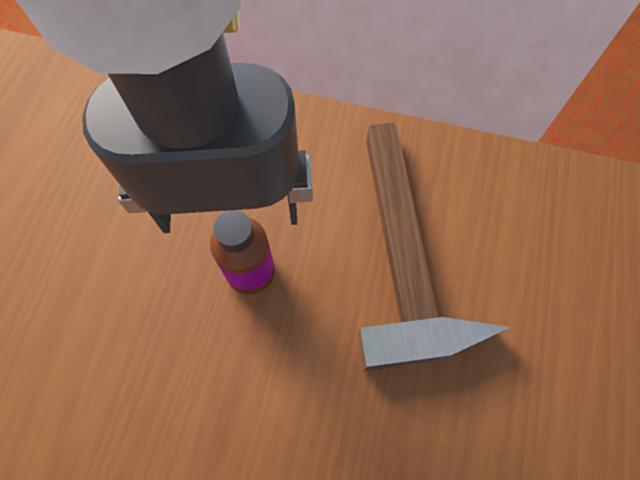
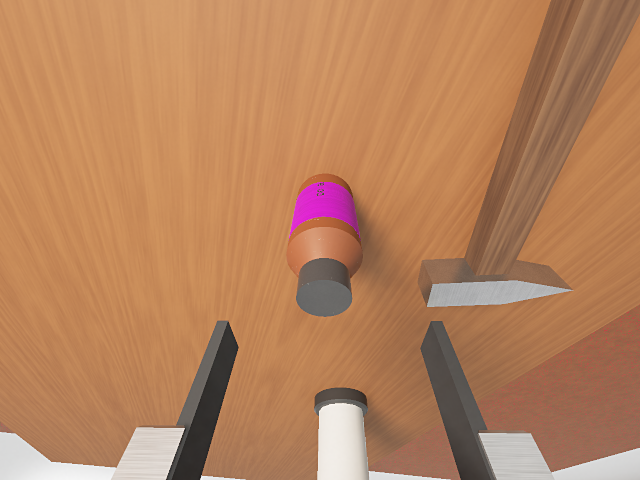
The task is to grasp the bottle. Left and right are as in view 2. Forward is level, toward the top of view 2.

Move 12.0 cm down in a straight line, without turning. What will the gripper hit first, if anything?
The bottle
